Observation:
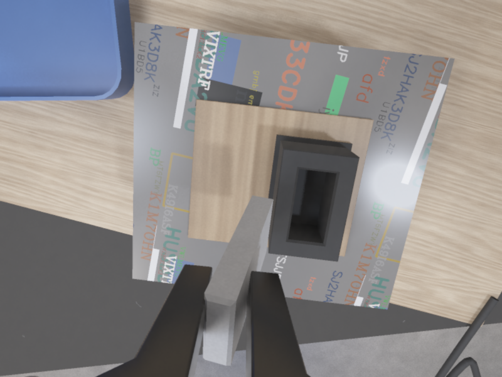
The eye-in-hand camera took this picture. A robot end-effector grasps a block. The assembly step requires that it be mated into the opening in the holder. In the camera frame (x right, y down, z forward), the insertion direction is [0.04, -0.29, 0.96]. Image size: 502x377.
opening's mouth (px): (311, 208)
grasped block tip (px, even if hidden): (260, 223)
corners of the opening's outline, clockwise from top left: (299, 169), (337, 173), (323, 244), (288, 240)
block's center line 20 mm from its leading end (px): (246, 258)
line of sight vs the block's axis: 35 degrees
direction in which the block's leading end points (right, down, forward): [0.23, -0.45, 0.86]
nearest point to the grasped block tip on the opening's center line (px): (316, 220)
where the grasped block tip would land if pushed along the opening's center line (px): (260, 210)
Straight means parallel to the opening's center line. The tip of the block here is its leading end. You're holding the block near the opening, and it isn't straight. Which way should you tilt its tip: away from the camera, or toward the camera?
away
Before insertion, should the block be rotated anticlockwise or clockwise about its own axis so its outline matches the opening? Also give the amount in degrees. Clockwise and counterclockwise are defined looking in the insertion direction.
0 degrees
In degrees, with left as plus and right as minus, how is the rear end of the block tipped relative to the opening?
+13°
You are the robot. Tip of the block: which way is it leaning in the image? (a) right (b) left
a
